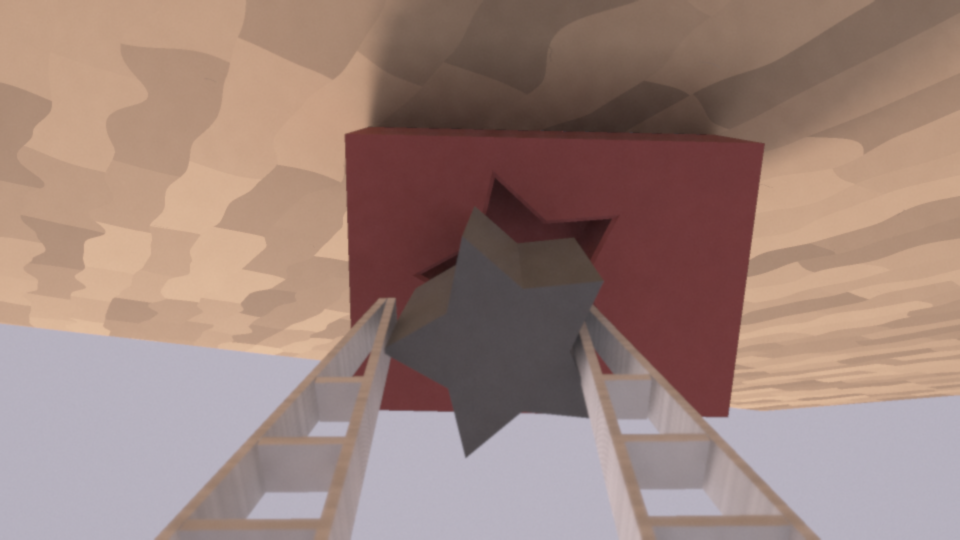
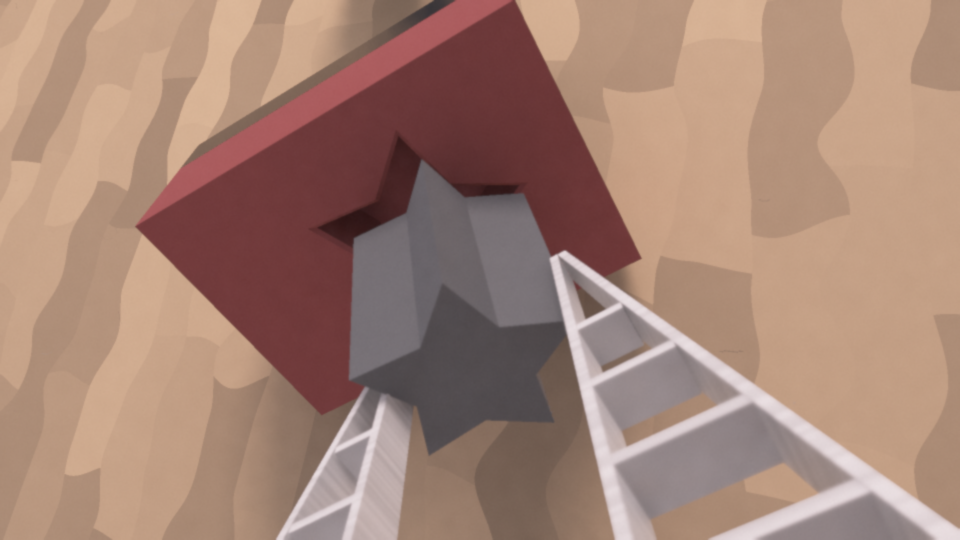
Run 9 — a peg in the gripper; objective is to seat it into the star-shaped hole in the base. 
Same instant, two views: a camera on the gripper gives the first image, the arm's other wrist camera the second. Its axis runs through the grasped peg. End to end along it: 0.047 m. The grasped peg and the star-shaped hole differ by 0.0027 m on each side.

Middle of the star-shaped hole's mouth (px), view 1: (524, 277)
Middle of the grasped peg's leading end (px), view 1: (502, 288)
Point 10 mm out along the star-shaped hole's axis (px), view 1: (527, 289)
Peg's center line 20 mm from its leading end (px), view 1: (502, 310)
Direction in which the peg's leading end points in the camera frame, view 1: [0.04, -0.20, 0.98]
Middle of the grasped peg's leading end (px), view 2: (445, 239)
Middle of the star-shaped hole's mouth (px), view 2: (425, 237)
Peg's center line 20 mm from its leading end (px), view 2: (455, 288)
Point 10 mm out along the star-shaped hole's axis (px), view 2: (425, 257)
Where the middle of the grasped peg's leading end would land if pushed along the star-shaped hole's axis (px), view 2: (444, 224)
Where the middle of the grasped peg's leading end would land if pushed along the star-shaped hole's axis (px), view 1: (501, 279)
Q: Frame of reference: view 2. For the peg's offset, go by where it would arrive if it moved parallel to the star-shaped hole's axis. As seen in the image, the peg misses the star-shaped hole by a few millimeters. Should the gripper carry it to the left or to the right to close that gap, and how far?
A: To the left, 5 mm
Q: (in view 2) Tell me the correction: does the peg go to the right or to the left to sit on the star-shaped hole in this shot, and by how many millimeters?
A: To the left, 5 millimeters
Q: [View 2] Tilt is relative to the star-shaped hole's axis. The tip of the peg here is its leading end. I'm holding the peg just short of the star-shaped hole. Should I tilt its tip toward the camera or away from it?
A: Away from the camera.
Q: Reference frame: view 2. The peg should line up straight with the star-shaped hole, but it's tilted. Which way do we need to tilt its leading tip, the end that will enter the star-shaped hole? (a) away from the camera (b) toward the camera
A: a
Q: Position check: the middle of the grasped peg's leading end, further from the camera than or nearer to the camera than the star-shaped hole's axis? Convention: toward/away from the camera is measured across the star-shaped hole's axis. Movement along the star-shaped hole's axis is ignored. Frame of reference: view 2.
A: Nearer
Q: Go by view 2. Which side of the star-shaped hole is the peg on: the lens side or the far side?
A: the lens side
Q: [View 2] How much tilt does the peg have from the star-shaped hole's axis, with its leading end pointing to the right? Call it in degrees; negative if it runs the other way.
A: -3
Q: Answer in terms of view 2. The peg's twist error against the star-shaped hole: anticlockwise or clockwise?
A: The twist error is anticlockwise.
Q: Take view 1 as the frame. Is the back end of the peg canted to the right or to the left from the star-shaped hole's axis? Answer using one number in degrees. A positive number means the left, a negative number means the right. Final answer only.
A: 1
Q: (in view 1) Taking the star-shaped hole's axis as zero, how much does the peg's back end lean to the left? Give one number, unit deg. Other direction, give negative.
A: 1
